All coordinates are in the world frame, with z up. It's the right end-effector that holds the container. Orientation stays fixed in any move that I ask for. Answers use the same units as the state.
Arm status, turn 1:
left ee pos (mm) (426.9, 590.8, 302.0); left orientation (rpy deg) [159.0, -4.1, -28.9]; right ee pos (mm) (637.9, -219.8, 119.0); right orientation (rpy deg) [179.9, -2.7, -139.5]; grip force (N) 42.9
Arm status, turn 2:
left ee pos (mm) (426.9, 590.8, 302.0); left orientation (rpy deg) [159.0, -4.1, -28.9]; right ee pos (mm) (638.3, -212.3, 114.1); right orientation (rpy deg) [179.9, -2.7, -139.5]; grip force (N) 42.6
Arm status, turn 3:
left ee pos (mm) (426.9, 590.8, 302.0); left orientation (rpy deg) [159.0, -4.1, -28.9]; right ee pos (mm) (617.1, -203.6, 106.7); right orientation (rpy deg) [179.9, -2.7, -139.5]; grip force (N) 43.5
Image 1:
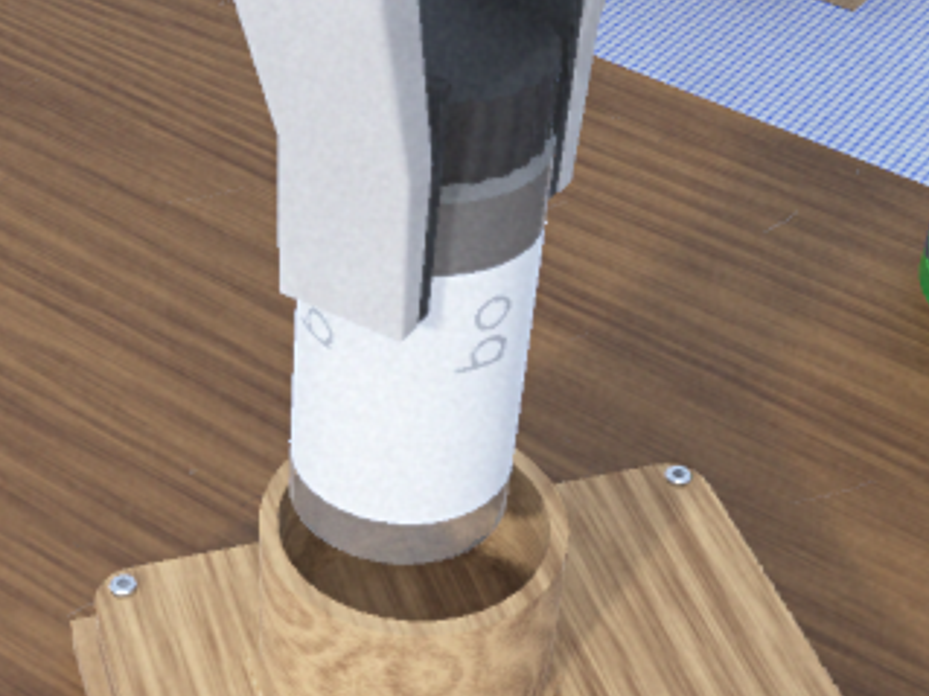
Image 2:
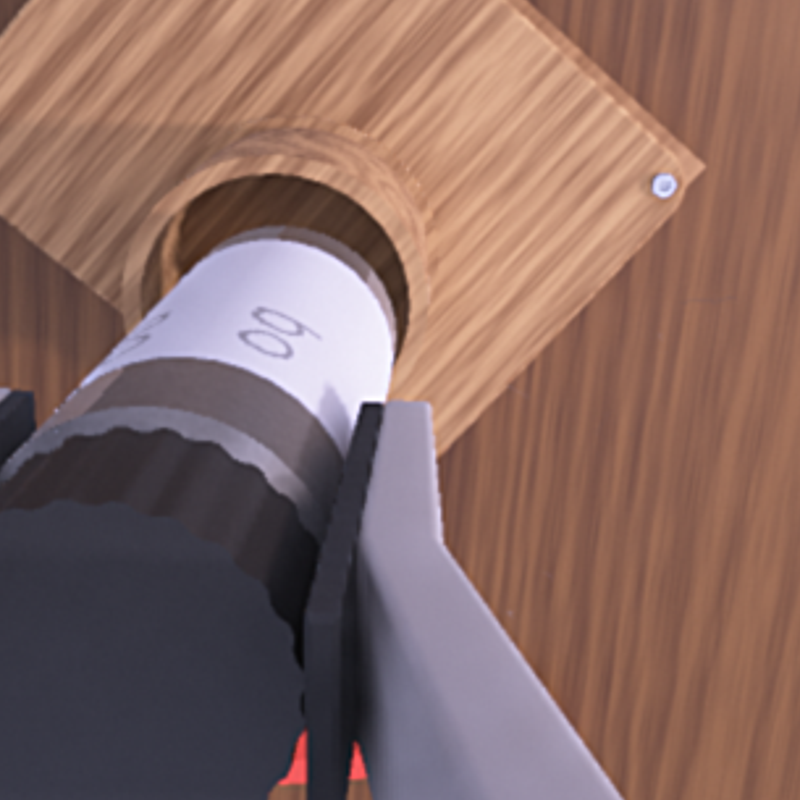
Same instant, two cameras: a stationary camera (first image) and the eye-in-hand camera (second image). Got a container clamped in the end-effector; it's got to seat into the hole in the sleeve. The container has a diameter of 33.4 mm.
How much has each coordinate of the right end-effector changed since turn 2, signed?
(-21.2, 8.7, -7.4)
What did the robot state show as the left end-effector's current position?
(426.9, 590.8, 302.0)
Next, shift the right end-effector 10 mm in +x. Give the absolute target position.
(627.1, -203.6, 106.7)
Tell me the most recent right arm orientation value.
[179.9, -2.7, -139.5]
